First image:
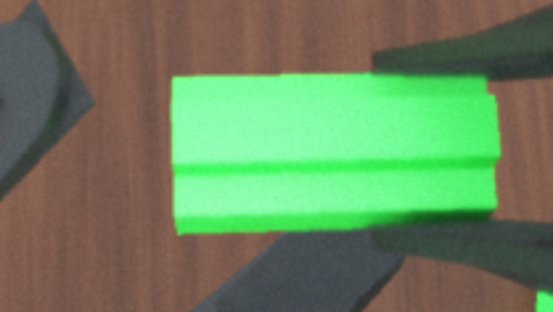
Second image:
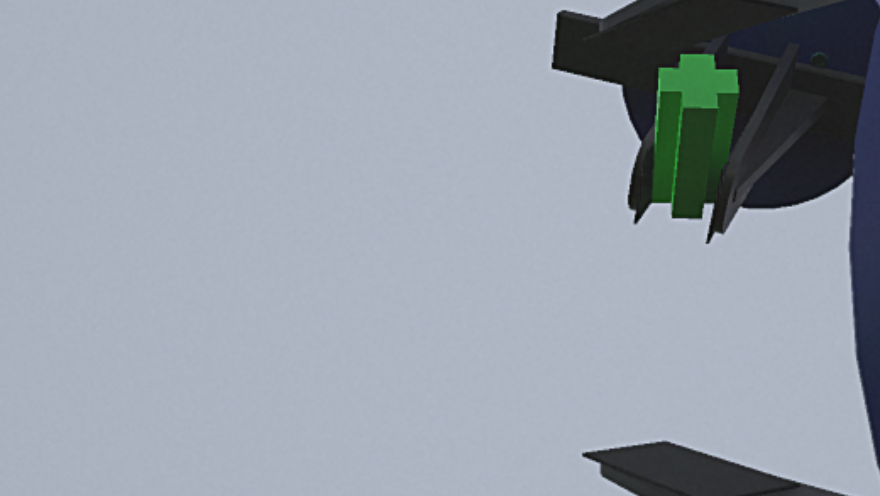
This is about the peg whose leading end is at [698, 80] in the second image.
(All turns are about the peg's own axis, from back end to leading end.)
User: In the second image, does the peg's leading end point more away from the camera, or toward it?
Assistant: toward

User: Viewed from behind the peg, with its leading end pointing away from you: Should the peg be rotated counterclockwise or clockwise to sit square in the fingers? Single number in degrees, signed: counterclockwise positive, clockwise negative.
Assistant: 18.5
